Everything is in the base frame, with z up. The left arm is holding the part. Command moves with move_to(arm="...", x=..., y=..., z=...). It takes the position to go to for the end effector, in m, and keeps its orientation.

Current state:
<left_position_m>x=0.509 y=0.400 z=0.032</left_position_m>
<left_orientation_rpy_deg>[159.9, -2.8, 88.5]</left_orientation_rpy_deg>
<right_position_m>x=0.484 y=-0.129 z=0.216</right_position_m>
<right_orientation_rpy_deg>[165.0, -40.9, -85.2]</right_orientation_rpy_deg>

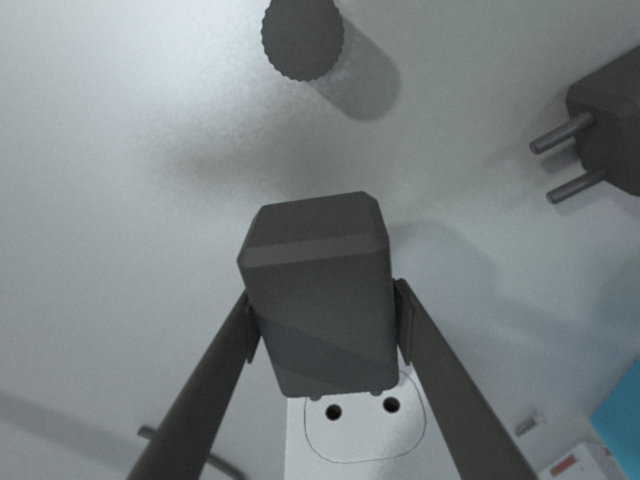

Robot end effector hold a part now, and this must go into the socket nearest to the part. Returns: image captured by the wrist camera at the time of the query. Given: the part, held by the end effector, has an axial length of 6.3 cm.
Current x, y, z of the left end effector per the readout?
x=0.509 y=0.400 z=0.032

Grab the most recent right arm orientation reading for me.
[165.0, -40.9, -85.2]

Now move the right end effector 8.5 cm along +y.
move_to(arm="right", x=0.484, y=-0.044, z=0.216)
